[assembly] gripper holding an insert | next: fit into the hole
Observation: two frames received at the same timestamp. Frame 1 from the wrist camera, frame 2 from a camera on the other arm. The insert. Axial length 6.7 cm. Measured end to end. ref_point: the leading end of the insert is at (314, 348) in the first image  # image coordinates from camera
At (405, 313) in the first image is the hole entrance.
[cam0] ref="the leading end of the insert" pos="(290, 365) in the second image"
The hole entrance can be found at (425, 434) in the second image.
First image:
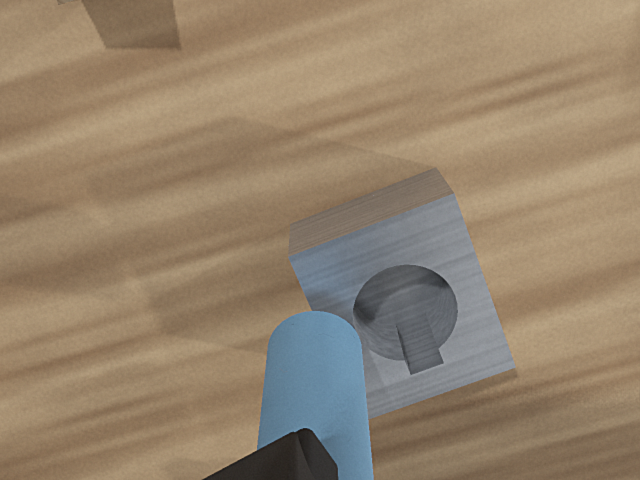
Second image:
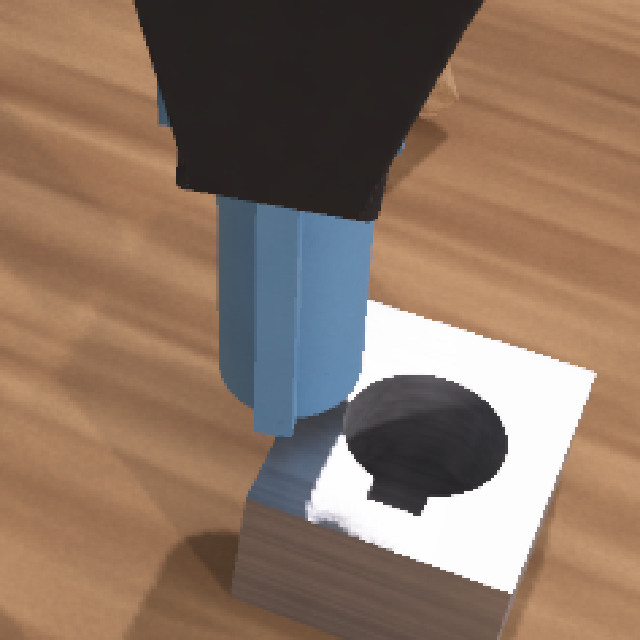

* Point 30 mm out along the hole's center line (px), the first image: (433, 408)
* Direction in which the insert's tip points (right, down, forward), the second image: [0.13, 0.61, 0.78]
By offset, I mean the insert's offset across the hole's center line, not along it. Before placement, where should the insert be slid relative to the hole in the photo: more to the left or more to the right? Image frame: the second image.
It should be slid more to the right.
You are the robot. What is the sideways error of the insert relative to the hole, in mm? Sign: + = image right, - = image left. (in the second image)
-16 mm
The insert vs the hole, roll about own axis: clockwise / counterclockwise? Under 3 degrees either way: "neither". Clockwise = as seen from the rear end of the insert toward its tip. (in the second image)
Counterclockwise
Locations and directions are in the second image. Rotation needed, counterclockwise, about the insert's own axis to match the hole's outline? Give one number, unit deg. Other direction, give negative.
-10
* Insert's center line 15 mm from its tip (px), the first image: (314, 405)
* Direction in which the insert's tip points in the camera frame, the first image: [0.00, -0.44, 0.90]
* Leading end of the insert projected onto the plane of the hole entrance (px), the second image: (287, 380)
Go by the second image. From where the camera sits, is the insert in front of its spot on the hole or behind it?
behind
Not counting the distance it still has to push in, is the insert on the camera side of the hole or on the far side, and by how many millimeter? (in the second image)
On the far side, 4 mm.
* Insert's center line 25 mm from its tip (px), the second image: (294, 215)
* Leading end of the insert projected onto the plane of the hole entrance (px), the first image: (314, 341)
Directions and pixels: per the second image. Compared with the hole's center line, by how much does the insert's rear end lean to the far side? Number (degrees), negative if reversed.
-6
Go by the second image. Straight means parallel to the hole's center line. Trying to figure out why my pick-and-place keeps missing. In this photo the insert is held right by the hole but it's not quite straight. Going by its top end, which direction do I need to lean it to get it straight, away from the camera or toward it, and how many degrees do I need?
Away from the camera, 6°
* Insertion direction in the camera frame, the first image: [-0.02, -0.33, 0.95]
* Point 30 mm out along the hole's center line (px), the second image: (474, 238)
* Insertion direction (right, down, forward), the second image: [0.03, 0.67, 0.74]
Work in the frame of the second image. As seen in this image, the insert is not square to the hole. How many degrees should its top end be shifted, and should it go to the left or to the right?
5 degrees, to the right
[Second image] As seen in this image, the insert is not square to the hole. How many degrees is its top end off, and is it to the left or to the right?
5 degrees, to the left
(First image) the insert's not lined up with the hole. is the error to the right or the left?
to the left
